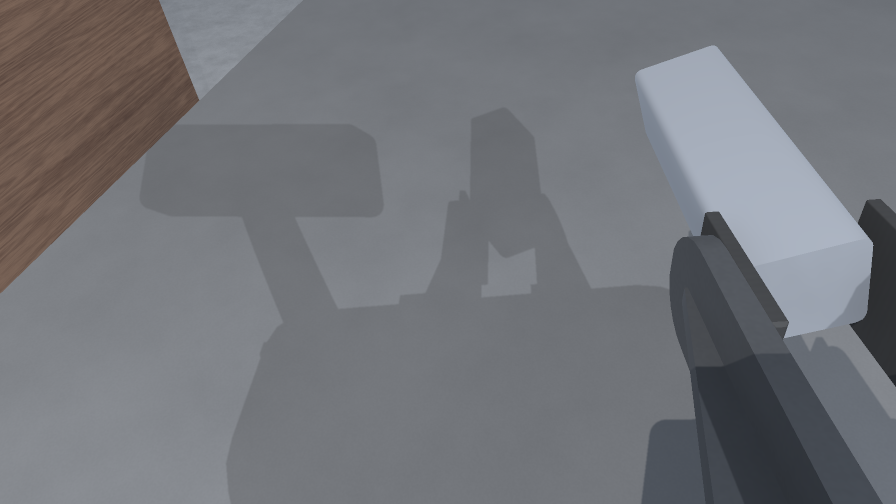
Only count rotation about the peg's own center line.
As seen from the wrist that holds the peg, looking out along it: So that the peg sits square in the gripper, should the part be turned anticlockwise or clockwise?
Clockwise
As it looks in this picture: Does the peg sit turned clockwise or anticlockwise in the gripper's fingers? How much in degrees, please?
16 degrees anticlockwise
